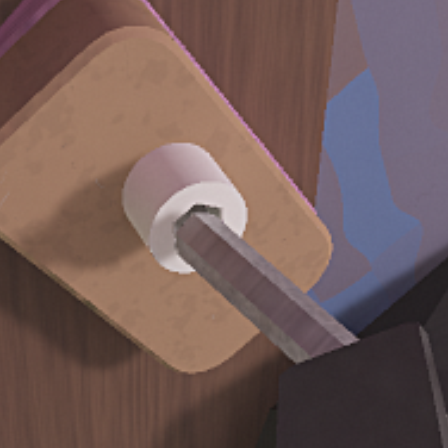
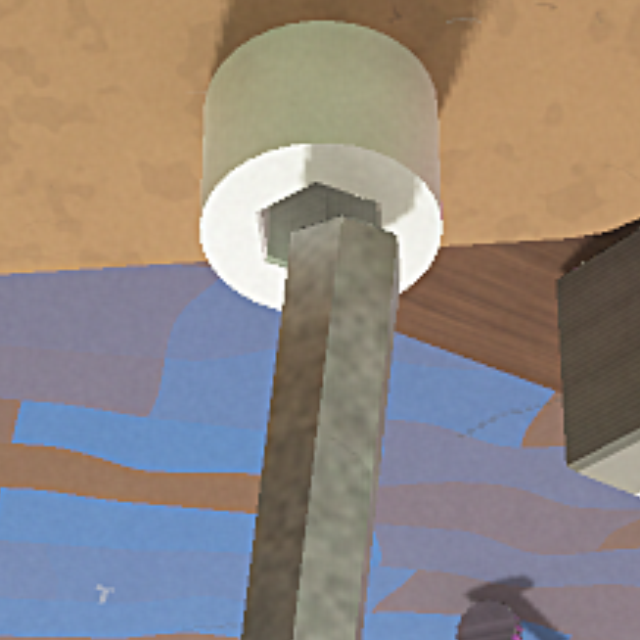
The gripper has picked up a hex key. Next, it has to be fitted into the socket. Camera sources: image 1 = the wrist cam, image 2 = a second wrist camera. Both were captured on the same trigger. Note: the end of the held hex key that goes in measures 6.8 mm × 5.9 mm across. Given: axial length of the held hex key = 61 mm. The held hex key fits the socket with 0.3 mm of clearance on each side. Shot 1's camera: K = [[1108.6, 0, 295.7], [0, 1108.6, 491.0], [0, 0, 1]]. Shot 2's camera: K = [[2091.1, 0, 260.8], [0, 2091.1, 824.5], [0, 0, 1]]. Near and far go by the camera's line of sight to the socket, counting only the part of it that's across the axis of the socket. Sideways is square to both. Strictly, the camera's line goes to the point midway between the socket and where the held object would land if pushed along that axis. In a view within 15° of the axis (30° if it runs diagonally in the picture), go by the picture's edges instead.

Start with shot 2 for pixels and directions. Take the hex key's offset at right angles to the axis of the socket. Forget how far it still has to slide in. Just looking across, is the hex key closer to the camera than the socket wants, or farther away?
closer
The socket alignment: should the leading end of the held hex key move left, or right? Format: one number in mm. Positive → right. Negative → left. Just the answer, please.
-1.5
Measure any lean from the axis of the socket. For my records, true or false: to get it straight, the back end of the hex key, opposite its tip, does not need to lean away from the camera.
True
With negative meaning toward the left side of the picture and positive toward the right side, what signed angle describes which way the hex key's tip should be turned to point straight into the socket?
-6°
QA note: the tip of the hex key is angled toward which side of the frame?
Right
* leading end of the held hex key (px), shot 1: (193, 232)
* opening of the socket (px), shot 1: (198, 228)
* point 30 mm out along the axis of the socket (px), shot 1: (306, 379)
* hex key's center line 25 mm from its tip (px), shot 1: (318, 344)
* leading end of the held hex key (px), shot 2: (347, 245)
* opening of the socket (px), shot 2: (320, 233)
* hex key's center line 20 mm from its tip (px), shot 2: (310, 572)
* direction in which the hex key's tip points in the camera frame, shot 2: [0.11, -0.95, 0.29]
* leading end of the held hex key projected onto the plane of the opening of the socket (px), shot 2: (347, 223)
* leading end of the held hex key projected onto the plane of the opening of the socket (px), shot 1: (188, 225)
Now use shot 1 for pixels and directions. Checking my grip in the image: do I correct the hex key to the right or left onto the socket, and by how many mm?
Right, 0.8 mm
